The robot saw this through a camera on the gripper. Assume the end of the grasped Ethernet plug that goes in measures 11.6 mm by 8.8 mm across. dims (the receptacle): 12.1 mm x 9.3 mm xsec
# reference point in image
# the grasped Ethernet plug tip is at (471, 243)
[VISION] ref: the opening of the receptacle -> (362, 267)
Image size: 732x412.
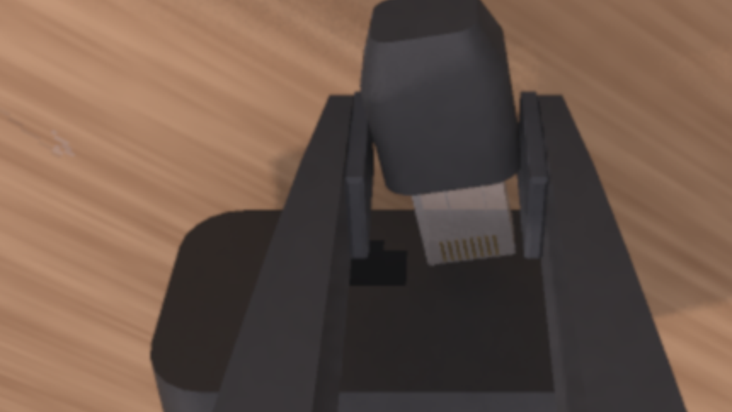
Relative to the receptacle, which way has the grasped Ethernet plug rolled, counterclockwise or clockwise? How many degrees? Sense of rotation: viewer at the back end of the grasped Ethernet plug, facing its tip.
0°

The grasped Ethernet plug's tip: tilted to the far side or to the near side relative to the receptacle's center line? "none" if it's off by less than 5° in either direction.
none

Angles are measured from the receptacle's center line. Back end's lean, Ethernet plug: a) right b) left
b

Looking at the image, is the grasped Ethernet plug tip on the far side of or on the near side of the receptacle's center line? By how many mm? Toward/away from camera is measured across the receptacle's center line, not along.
0 mm
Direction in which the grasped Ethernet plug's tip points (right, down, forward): [0.17, 0.80, 0.58]
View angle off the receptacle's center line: 46°
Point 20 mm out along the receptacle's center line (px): (356, 152)
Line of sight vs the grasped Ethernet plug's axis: 49°
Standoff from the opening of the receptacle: 4 mm
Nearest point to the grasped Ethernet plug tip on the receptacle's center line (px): (361, 243)
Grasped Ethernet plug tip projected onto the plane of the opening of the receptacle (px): (470, 268)
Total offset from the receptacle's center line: 15 mm
